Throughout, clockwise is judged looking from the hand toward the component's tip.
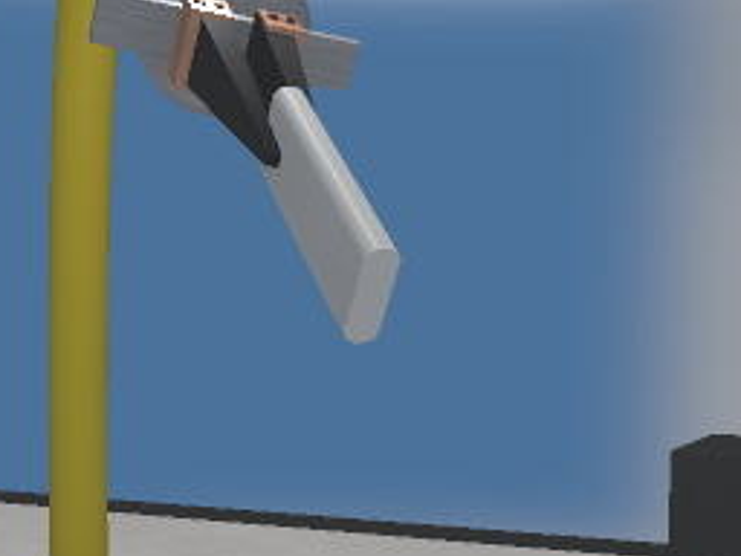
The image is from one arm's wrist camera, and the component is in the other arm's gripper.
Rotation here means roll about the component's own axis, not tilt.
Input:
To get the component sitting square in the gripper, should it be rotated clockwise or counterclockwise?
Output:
Counterclockwise
